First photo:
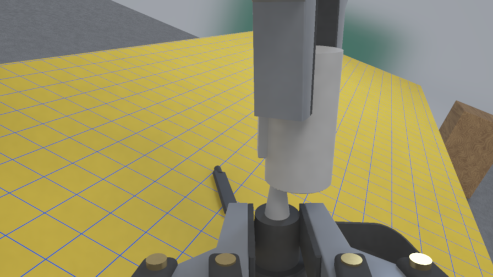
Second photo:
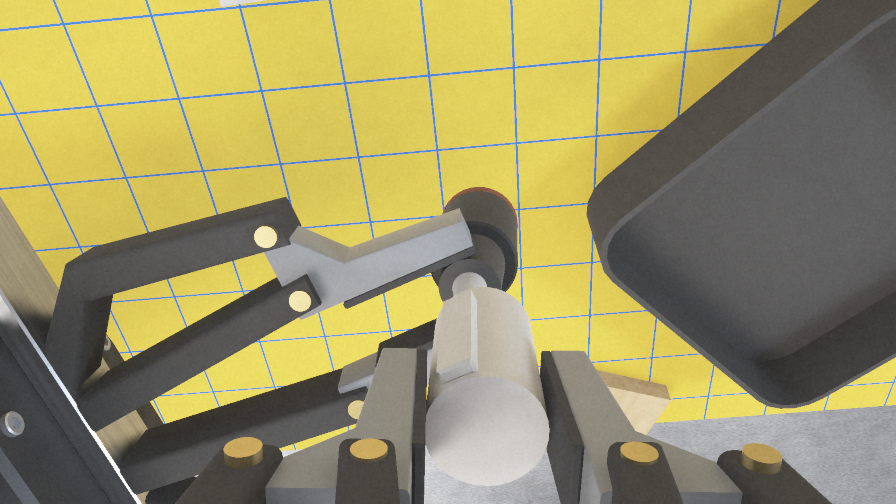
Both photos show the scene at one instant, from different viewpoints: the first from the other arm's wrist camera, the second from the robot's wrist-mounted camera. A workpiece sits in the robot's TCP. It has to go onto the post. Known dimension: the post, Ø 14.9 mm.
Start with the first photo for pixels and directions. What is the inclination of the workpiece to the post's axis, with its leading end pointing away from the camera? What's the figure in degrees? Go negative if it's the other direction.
-3
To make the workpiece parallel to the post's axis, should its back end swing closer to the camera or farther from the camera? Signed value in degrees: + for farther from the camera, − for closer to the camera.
-3
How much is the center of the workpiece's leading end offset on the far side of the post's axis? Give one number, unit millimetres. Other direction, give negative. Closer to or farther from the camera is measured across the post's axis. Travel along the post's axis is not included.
1.6
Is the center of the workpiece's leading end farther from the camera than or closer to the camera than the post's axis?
Farther
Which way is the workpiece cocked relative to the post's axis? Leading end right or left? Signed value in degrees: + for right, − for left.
-1
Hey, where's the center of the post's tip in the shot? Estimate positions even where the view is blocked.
(278, 183)
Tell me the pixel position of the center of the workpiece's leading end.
(297, 179)
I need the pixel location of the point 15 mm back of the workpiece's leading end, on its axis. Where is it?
(300, 130)
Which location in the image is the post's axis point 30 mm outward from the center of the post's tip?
(281, 81)
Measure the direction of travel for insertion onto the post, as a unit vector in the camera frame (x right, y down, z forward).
[0.00, 0.93, 0.37]
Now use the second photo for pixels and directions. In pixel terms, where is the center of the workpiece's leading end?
(482, 331)
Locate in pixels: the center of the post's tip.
(467, 307)
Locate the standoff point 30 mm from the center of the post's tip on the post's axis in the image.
(456, 379)
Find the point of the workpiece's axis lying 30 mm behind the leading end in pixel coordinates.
(485, 408)
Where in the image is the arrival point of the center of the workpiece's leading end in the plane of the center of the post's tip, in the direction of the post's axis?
(482, 329)
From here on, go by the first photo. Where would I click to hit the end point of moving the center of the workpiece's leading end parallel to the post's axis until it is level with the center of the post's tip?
(297, 181)
